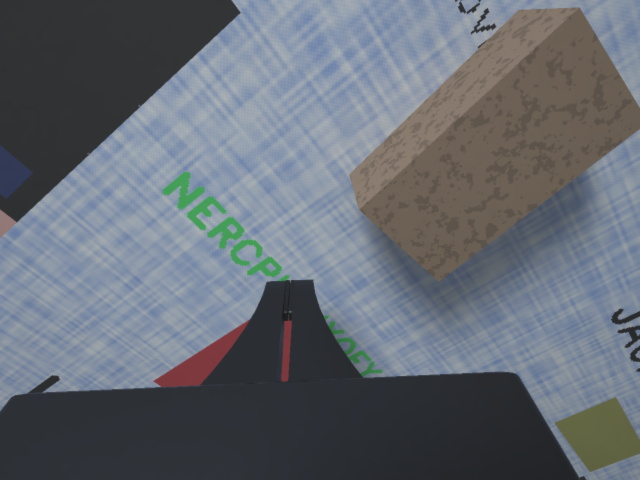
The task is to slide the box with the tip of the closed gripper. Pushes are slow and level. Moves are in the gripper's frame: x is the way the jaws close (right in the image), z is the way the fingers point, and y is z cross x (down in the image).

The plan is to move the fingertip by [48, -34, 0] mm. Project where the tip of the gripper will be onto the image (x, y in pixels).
[428, 193]

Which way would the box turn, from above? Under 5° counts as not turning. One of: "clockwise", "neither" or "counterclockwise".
neither
